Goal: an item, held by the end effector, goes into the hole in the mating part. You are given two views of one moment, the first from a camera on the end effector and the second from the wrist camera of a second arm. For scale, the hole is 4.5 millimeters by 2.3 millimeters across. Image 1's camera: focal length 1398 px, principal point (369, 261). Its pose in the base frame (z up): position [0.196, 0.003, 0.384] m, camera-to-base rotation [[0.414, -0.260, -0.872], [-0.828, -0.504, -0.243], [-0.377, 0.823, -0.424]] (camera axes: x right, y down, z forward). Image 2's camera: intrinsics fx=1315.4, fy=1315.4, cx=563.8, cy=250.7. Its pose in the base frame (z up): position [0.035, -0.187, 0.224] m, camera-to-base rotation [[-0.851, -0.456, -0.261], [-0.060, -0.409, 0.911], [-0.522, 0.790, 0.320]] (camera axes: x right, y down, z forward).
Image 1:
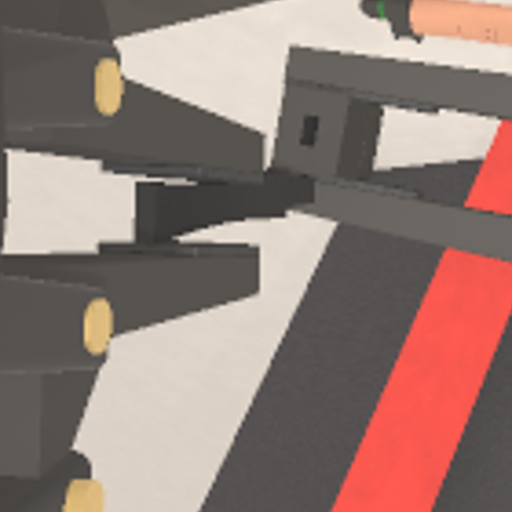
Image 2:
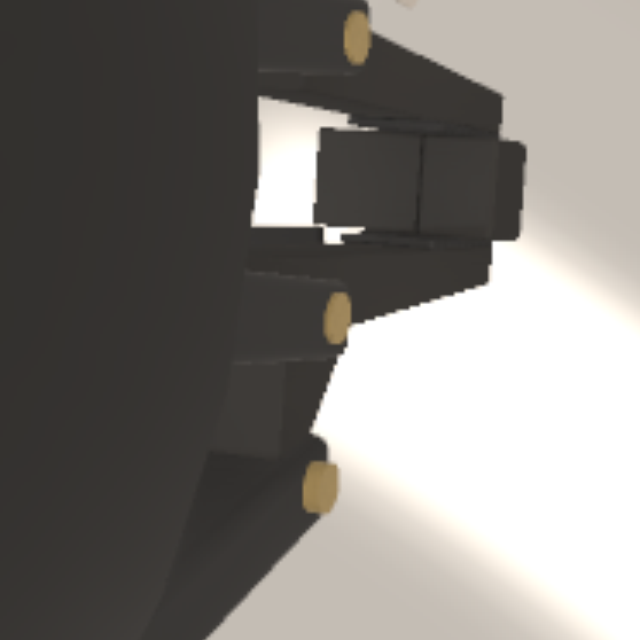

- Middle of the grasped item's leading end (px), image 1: (309, 188)
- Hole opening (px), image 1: (309, 131)
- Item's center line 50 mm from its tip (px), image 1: (173, 209)
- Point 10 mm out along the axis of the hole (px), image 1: (290, 127)
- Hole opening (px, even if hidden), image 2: (336, 177)
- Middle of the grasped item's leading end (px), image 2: (321, 242)
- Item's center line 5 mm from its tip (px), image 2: (287, 241)
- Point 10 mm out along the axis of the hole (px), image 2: (268, 172)
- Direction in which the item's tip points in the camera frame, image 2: [0.93, 0.02, -0.37]
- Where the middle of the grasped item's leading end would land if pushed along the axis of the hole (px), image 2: (324, 242)
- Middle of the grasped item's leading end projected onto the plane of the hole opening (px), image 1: (310, 188)

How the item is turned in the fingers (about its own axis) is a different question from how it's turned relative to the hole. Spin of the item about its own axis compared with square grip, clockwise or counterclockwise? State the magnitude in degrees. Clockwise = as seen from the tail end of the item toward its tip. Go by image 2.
Can't tell exactly from this view: somewhere between 7.0° clockwise and 26.0° counterclockwise. A closer look or another angle would help.

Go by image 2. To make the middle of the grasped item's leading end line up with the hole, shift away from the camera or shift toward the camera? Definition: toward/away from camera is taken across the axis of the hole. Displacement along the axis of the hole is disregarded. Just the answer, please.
Away

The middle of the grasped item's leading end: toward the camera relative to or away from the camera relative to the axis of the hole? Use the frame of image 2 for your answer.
Toward

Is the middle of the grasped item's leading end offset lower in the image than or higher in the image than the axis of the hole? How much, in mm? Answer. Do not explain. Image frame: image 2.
Lower, 8.3 mm

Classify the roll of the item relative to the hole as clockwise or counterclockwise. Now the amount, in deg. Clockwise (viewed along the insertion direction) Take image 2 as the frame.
Hard to tell from this view: probably between 6.0° clockwise and 27.0° counterclockwise. A closer look or another angle would help.

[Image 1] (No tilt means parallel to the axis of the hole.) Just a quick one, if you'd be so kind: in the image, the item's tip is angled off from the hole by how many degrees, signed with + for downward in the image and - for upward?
-3.5°

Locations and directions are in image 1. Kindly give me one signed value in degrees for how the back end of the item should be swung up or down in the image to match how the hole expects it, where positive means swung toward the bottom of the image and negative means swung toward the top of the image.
-3.5°
